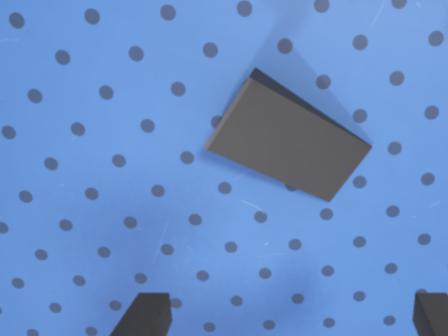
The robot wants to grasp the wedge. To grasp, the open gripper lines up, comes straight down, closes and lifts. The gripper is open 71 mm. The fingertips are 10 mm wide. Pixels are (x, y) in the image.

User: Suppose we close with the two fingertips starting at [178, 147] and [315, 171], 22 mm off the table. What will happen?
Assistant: It slips out of the fingers as they lift.
